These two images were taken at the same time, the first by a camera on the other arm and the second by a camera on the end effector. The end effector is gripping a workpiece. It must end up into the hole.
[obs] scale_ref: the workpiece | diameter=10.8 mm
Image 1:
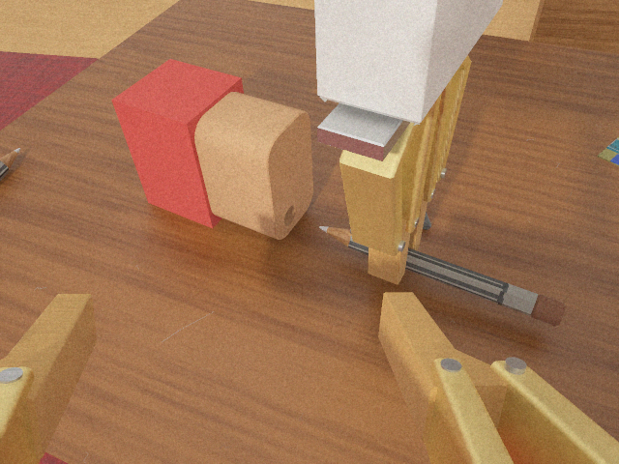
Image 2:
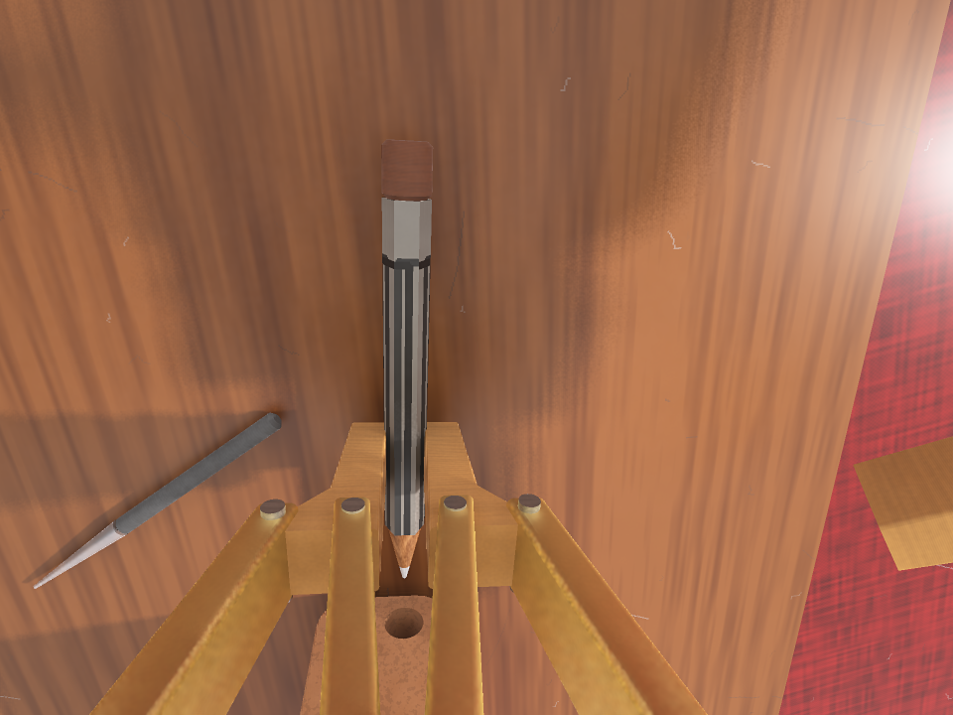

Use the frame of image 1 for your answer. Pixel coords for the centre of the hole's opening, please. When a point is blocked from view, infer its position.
(290, 216)
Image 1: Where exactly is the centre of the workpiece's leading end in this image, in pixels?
(319, 227)
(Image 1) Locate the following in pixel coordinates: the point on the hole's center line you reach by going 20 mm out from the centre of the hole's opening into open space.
(324, 228)
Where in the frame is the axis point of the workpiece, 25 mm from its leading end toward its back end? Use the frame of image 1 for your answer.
(364, 243)
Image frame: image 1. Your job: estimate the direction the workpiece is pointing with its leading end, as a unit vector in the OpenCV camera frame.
[-0.87, -0.33, 0.36]
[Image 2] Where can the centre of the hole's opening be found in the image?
(404, 622)
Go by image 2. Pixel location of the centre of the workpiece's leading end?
(404, 576)
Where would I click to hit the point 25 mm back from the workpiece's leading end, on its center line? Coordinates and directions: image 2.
(404, 505)
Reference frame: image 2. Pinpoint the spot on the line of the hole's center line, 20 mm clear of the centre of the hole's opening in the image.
(404, 570)
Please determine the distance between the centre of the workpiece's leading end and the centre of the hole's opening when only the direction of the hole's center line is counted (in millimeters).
17.6
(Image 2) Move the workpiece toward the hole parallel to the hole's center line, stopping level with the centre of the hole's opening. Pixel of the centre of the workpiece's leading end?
(403, 622)
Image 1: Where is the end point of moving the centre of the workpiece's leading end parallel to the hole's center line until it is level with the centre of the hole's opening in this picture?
(290, 216)
